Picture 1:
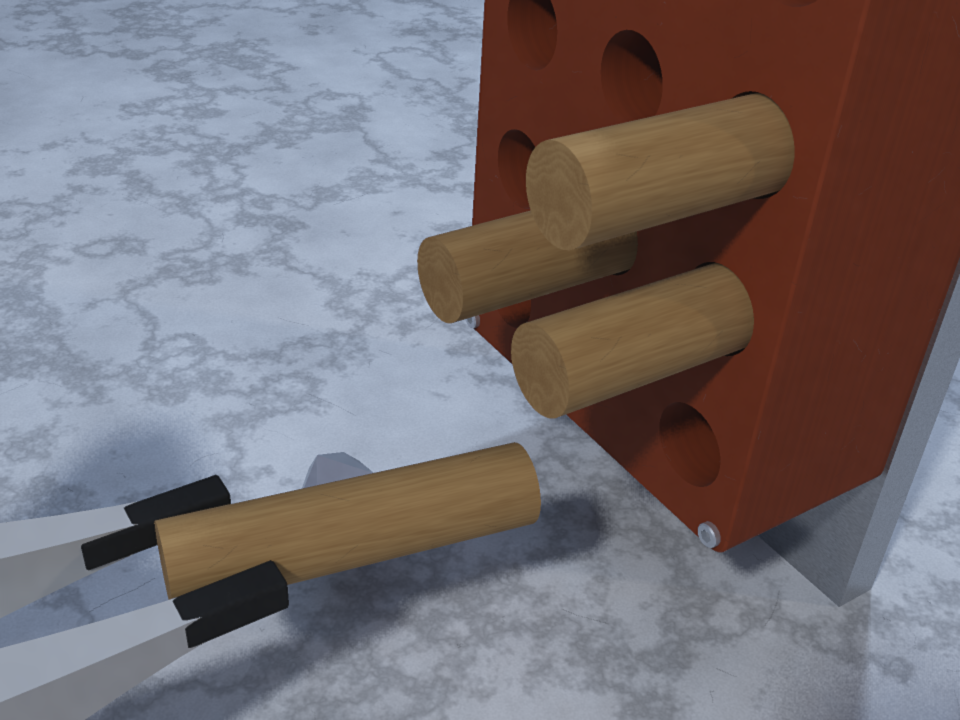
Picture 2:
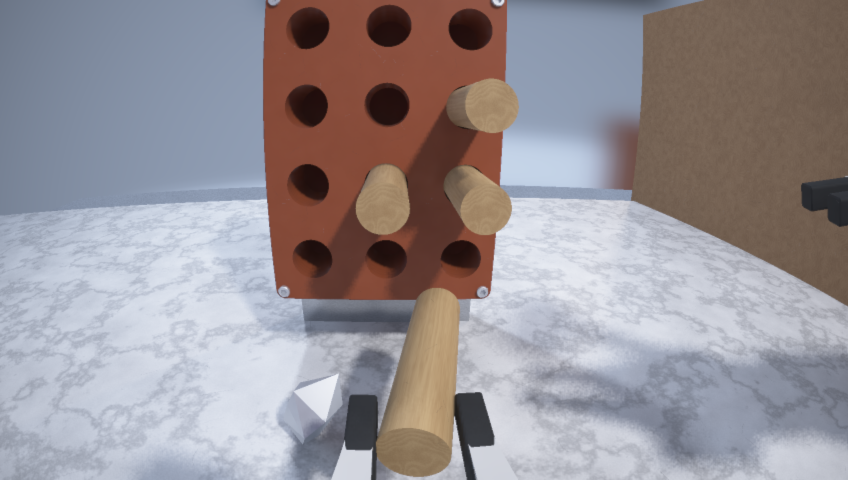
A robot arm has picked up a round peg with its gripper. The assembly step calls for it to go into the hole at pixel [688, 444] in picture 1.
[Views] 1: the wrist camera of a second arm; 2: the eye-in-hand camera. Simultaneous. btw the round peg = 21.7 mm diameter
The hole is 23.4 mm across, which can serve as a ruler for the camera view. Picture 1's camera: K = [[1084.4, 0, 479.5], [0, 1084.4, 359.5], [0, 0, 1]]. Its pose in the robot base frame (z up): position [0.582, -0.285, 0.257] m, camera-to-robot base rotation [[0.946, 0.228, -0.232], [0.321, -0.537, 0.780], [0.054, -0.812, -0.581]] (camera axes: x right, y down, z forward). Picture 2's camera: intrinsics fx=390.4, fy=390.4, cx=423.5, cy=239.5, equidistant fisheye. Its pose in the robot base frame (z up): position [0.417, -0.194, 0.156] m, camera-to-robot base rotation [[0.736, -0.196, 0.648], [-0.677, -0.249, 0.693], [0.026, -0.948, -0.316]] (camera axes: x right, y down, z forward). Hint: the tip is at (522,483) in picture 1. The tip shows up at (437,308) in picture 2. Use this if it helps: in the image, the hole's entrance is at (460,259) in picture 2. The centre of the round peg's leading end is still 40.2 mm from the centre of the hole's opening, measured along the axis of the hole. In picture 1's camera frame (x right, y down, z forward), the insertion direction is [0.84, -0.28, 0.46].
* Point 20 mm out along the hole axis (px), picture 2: (466,273)
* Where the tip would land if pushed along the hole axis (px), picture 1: (642,435)

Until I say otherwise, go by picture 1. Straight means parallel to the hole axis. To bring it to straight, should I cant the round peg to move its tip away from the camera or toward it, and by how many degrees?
Tip away from the camera, 5.8°

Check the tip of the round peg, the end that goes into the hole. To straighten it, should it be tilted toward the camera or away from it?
Away from it
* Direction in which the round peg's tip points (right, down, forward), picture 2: [0.10, -0.30, 0.95]

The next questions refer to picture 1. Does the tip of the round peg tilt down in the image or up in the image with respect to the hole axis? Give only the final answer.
Down

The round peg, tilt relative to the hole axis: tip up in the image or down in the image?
Down
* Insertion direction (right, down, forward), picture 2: [-0.07, -0.32, 0.95]
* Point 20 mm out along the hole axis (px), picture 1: (629,469)
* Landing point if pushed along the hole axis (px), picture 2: (430,274)
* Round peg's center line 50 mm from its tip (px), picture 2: (427,370)
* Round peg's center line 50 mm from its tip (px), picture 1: (336,526)

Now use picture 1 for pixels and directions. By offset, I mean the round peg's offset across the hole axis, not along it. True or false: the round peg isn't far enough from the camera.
False

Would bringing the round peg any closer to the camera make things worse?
No
